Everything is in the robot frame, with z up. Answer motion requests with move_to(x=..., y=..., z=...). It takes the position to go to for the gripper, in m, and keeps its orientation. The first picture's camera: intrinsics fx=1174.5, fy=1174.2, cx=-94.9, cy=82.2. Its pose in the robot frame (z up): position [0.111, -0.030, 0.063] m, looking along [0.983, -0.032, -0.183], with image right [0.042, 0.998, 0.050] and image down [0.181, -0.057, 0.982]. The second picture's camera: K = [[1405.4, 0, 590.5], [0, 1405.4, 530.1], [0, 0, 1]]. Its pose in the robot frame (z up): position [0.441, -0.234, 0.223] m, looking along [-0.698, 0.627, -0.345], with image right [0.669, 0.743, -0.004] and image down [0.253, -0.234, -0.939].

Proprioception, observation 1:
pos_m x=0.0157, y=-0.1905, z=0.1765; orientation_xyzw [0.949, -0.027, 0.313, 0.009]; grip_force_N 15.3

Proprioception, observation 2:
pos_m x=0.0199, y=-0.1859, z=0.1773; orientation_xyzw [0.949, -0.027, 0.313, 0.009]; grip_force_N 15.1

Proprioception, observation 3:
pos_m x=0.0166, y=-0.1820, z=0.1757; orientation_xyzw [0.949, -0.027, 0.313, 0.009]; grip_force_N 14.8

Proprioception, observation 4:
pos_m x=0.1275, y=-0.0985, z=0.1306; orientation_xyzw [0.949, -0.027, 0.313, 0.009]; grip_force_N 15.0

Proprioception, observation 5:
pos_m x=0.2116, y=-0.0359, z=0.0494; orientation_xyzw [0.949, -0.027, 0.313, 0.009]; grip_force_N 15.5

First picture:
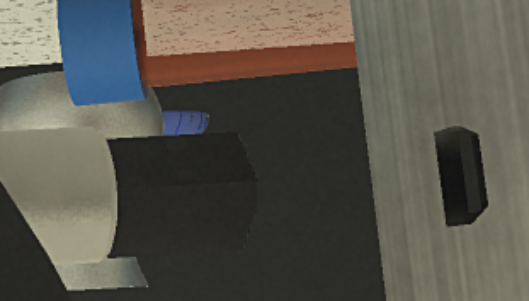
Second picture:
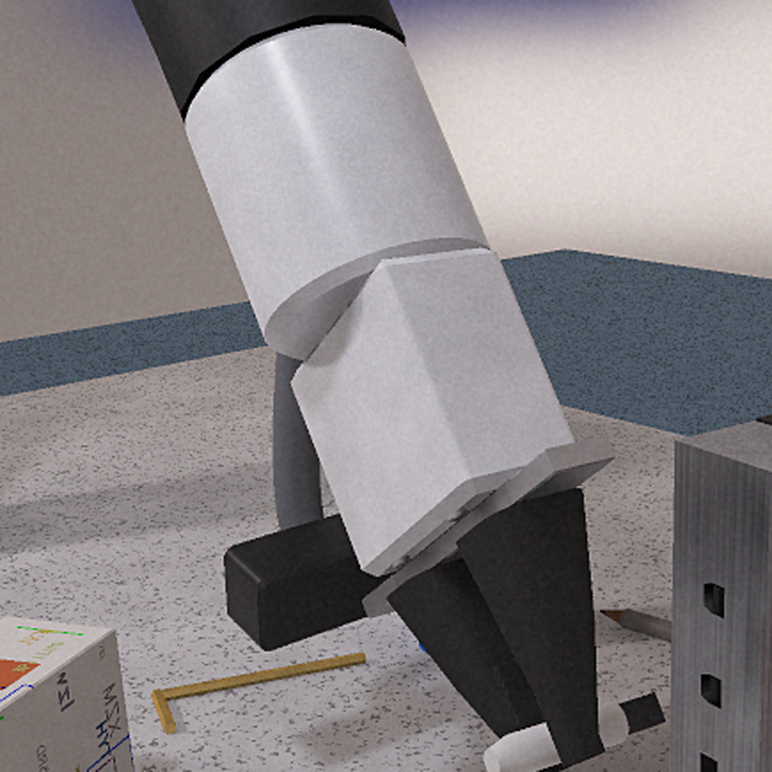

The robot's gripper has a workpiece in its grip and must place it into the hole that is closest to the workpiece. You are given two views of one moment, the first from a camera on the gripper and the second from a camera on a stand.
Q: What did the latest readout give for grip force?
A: 15.5 N
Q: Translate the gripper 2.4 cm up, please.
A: move_to(x=0.2116, y=-0.0359, z=0.0734)
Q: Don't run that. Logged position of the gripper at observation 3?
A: x=0.0166, y=-0.1820, z=0.1757
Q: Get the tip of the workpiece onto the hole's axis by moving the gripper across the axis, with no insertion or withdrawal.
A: move_to(x=0.2125, y=-0.0360, z=0.0494)
